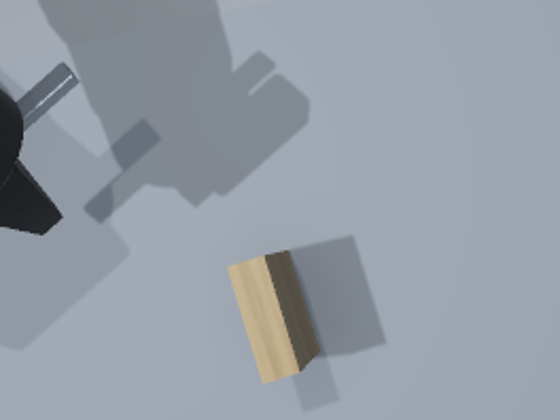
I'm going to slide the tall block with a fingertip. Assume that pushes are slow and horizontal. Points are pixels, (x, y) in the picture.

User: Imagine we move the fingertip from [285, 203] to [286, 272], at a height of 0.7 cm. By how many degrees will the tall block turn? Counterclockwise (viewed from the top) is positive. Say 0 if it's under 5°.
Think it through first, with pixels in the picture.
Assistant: In the picture, it goes mostly down.
The center of mass is at [276, 312]. Projected to the push's height, it's at [287, 306].
The push's line passes through the center of mass.
Pushing down, through the center of mass, slides it with almost no turn.
Answer: 0
